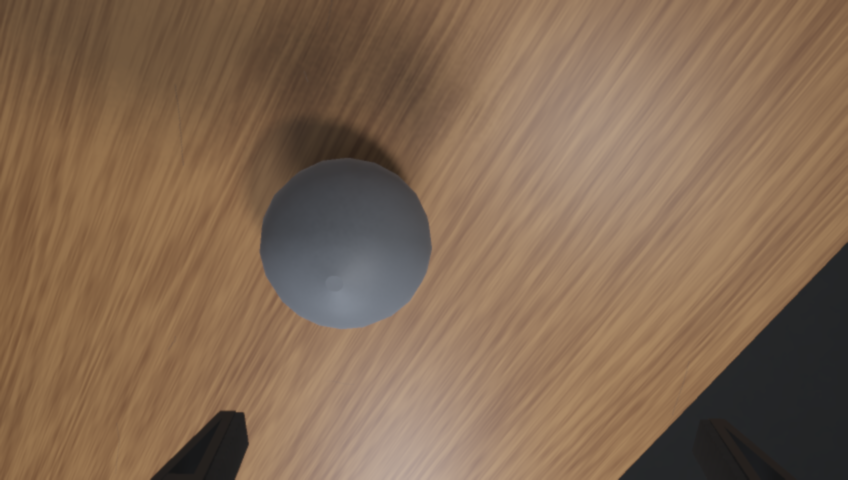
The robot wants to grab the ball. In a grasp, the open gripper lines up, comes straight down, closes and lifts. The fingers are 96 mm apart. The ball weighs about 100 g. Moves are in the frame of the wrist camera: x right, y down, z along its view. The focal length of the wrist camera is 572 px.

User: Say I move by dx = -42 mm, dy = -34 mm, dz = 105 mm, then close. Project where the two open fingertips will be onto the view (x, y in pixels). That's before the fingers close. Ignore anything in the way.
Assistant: [223, 256] and [463, 260]

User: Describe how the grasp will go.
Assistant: It's held firmly, and lifts cleanly.

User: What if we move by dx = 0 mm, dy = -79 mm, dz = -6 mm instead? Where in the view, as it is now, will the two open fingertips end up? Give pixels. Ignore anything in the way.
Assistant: [238, 52] and [708, 58]

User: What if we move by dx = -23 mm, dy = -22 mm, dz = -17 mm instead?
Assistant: [96, 339] and [614, 347]
